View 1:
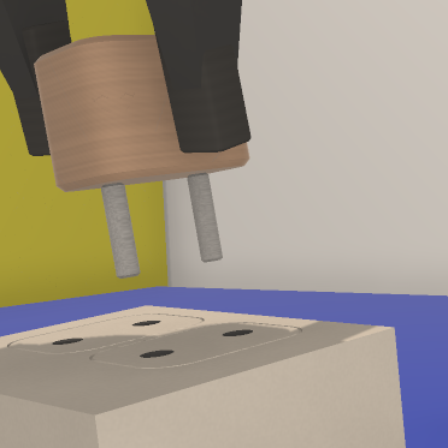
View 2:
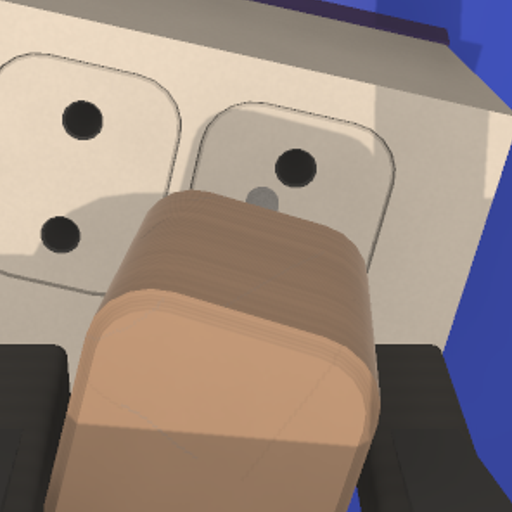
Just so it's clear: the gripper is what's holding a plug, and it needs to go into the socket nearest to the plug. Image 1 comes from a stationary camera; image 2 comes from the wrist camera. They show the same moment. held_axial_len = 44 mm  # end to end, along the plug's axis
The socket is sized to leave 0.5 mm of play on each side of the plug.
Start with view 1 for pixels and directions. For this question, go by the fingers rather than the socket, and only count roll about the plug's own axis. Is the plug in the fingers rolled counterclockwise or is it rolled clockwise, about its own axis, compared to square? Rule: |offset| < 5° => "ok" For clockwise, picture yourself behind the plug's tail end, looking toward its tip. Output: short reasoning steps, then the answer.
Across its tip, its midline runs from x=119, y=278 to x=221, y=259
Square in the fingers, that would run from x=128, y=277 to x=211, y=260
So it's rolled about 14° clockwise
Answer: clockwise

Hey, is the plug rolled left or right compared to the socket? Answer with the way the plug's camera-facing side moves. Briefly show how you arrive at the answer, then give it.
Across its tip, its midline runs from x=119, y=278 to x=221, y=259
Matched to the socket, that would run from x=120, y=278 to x=220, y=259
So it's rolled about 2° left
Answer: left

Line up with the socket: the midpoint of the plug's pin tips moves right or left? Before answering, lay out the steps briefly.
Tip at x=172, y=268, socket at x=198, y=343
Gap along the axis ≈ 14.7 mm
Pushed straight in, it lands at x=180, y=341
Its miss has a component of 17.5 px left
Scale that way ≈ 5.24 px/mm
Offset = 17.5 / 5.24 = 3.3 mm
Answer: right

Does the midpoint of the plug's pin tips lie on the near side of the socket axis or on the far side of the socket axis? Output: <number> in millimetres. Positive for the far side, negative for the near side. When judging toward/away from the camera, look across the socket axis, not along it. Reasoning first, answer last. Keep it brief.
View 1: tip at x=172, y=268, socket at x=198, y=343
View 2: tip at x=244, y=263, socket at x=280, y=225
Let g be the gap along the axis, d the offset away from view 1's camera, and s the offset to the right in view 1
s ≈ -3.3 mm
In view 1 it looks 15.3 mm out along the axis: 0.98 g + 0.18 d = 15.3
In view 2 it looks 4.6 mm out along the axis: 0.41 g - 0.72 d - 0.55 s = 4.6
Solving: g = 14.8 mm, d = 4.5 mm
Answer: 4.5

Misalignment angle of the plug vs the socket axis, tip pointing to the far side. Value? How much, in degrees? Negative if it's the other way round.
-4

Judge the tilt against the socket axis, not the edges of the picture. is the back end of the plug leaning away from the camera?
yes

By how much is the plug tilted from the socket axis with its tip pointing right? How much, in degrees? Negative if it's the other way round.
3

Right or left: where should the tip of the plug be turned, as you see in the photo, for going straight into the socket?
left
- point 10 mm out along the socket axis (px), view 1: x=192, y=293
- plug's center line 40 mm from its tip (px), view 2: x=205, y=456
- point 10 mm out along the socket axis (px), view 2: x=283, y=255
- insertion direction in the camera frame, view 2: [0.05, -0.24, 0.97]
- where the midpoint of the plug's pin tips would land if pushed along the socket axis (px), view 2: x=244, y=219
